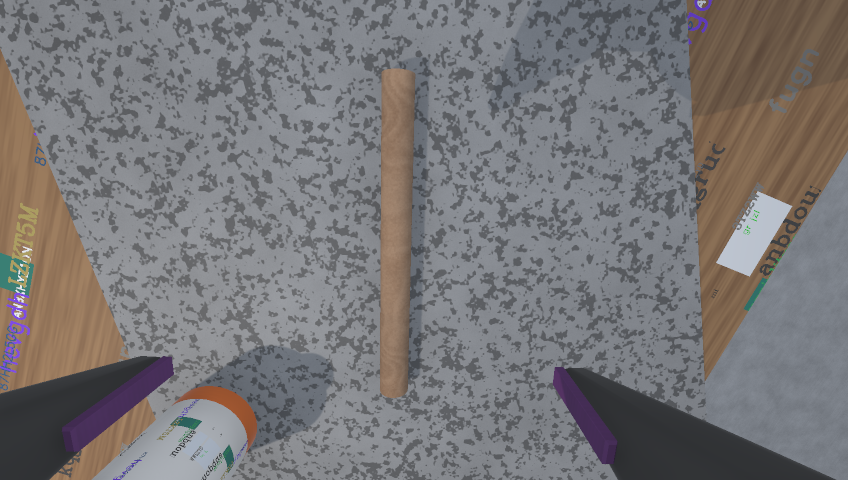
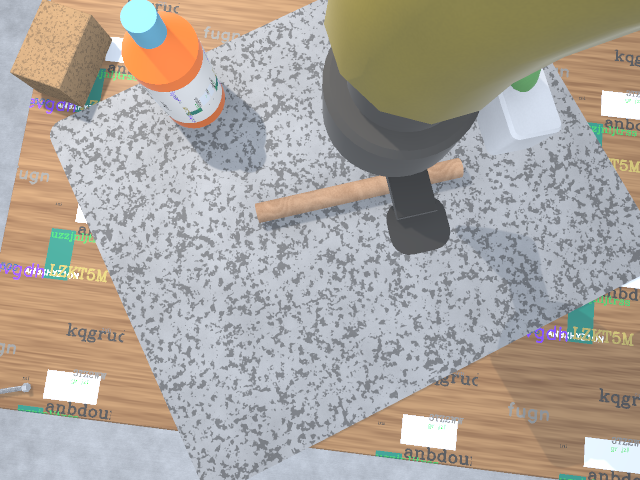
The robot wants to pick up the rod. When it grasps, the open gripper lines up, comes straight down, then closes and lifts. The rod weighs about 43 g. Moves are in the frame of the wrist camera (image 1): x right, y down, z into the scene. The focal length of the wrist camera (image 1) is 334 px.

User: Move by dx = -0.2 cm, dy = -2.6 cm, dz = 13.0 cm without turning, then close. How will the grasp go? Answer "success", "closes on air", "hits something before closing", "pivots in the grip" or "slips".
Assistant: closes on air

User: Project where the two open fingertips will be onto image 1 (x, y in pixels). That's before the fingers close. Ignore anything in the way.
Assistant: (322, 248) and (471, 253)

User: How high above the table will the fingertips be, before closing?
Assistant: 2.3 cm
